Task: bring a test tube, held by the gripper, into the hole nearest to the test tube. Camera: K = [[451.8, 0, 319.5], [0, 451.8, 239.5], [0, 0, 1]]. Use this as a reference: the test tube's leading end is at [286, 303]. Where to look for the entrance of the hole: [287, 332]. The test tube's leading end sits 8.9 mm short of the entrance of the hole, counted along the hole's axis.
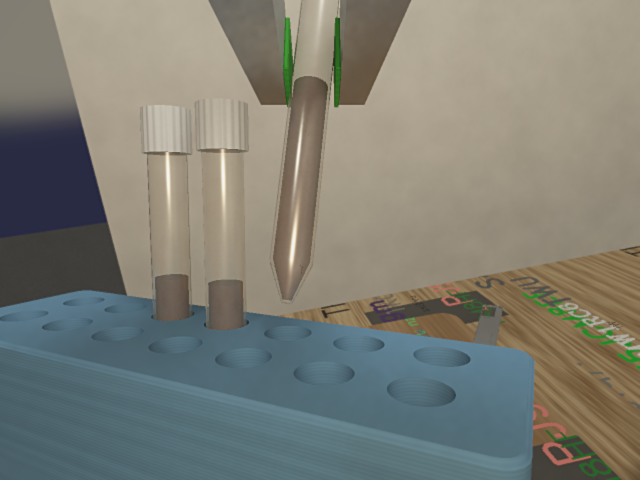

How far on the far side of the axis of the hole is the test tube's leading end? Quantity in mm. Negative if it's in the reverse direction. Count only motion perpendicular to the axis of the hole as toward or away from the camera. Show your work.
Tip at [286, 303], hole at [287, 332]
Gap along the axis ≈ 8.9 mm
Pushed straight in, it lands at [287, 339]
Its miss has a component of 6.3 px closer to the camera
Scale that way ≈ 1.27 px/mm
Offset = 6.3 / 1.27 = 5.0 mm
Answer: -5.0
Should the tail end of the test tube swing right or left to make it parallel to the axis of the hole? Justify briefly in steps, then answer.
Tip at [286, 303]
50 mm back along its center line: [307, 112]
If it were straight, that would be at [284, 88]
The difference has a component of 24.4 px right
At about 4.07 px/mm, that's 24.4 / 4.07 = 6.0 mm
Its tail end leans asin(6.0 / 50) = 7° that way, so its tip points left
Answer: left
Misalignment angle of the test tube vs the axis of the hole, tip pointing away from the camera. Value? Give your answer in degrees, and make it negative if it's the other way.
-18
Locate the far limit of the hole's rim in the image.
[287, 325]
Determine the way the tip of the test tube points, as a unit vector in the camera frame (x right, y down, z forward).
[-0.10, 0.97, -0.21]
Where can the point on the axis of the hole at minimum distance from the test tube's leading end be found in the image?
[287, 298]
